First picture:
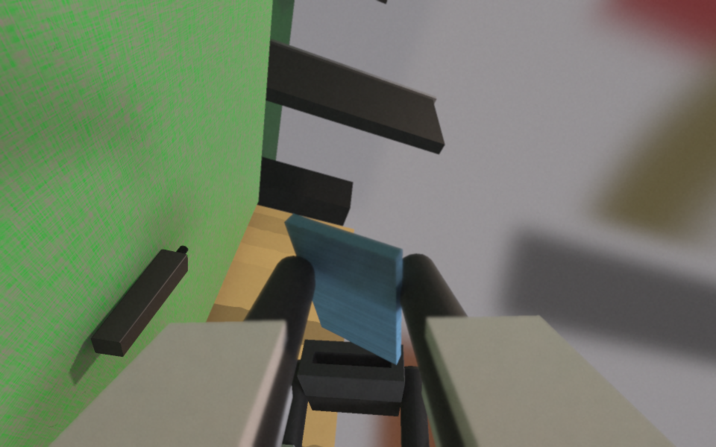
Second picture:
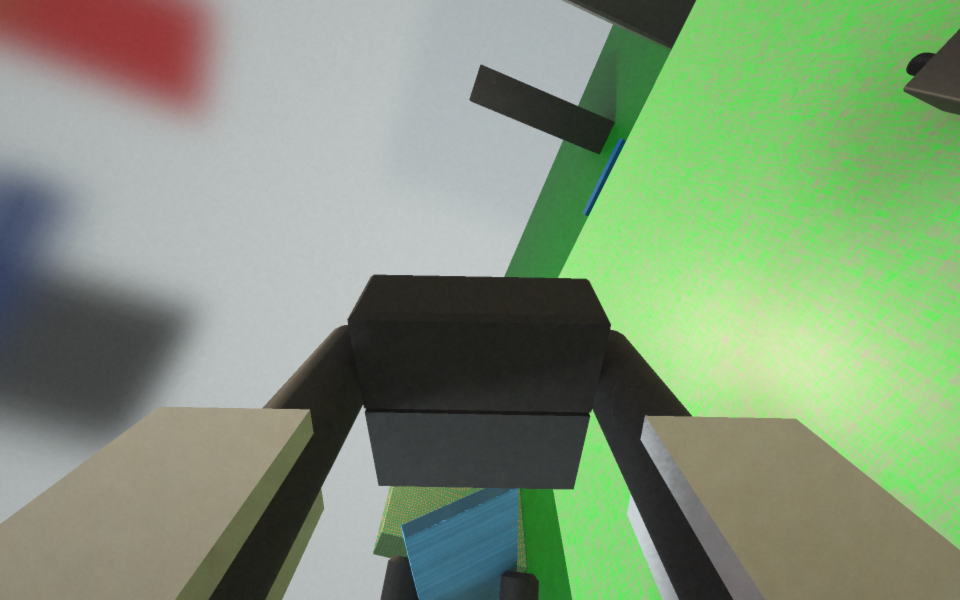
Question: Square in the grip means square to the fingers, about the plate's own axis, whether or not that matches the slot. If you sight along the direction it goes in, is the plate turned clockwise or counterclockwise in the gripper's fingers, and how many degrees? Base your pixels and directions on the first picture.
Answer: Clockwise, 30 degrees
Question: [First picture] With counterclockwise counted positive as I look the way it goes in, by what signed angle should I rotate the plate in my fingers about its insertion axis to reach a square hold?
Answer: 30°
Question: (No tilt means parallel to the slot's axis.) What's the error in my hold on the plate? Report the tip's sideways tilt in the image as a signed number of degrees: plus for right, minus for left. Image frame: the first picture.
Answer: 3°
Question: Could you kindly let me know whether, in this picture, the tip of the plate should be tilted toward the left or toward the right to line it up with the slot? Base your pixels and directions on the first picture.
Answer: The tip should be tilted toward the left.
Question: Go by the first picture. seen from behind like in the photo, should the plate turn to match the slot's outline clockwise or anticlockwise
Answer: anticlockwise
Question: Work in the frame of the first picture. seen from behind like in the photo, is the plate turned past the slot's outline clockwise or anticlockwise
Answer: clockwise
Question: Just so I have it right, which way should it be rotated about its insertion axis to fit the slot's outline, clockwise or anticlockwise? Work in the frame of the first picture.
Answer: Anticlockwise
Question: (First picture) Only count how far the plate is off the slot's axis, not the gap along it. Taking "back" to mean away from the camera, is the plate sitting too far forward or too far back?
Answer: too far forward
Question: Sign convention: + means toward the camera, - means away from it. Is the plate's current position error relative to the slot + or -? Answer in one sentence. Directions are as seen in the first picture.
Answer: The error is +.
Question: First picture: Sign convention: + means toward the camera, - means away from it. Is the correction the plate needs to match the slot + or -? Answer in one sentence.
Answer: The correction is -.
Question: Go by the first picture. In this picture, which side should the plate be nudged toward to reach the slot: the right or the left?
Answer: It should be nudged toward the left.
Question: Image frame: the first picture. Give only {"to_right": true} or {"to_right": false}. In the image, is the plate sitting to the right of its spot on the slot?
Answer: {"to_right": true}
